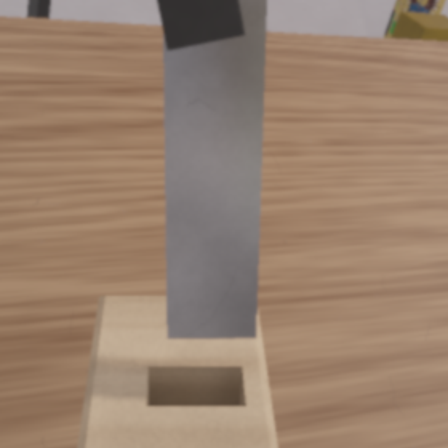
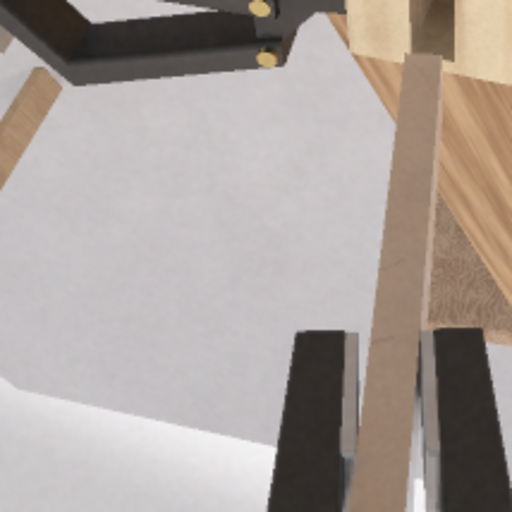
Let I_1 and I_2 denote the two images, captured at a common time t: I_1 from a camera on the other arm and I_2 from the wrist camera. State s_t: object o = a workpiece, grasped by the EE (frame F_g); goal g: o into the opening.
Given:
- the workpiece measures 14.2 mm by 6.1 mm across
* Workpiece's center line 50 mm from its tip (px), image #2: [395, 380]

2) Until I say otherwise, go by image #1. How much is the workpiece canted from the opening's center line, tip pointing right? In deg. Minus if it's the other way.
+1

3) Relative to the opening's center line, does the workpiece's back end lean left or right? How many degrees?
Left, 1°

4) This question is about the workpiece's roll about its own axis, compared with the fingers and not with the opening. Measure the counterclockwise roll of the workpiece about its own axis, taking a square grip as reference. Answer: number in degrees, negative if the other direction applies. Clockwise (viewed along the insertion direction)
+2
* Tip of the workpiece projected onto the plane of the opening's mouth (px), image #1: [209, 377]
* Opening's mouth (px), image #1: [195, 385]
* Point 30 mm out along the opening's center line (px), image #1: [198, 244]
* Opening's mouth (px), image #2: [432, 24]
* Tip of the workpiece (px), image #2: [424, 83]

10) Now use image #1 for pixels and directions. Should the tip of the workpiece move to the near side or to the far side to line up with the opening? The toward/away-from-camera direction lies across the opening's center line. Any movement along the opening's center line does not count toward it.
Near side
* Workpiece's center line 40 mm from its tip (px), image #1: [213, 90]

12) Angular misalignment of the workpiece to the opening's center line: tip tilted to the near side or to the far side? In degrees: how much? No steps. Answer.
Near side, 12°
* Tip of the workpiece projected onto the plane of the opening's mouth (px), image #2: [441, 36]
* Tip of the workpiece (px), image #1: [210, 328]
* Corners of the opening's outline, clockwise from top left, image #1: [148, 366], [242, 366], [246, 406], [146, 406]

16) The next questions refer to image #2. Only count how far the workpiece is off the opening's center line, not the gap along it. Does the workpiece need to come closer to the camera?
Yes.
